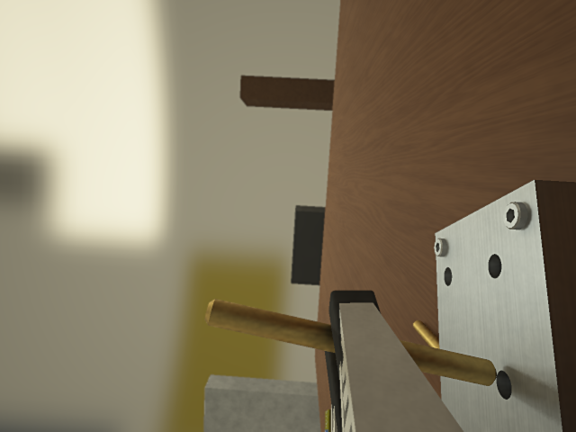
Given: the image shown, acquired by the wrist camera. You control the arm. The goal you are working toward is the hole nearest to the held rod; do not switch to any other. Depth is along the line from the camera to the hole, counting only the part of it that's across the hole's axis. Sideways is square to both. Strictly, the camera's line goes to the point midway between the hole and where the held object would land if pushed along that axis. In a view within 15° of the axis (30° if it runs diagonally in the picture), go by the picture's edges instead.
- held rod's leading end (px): (491, 373)
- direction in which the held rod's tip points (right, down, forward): [0.97, 0.23, 0.07]
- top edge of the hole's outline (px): (501, 370)
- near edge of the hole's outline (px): (511, 385)
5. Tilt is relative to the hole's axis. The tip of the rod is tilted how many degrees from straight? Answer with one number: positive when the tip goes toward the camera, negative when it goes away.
-9°
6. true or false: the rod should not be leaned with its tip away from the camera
true
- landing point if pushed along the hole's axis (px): (501, 374)
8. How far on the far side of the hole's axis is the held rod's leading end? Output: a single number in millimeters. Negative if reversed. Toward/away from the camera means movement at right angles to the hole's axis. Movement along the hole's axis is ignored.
0.4
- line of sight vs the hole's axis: 61 degrees
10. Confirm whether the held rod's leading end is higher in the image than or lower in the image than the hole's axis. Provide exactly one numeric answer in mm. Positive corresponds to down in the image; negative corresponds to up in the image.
-1.9
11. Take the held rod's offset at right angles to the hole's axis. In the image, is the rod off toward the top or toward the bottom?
Top
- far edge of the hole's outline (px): (496, 384)
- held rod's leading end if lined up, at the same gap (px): (493, 384)
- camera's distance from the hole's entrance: 9.0 cm
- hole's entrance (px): (503, 384)
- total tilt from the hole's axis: 11 degrees
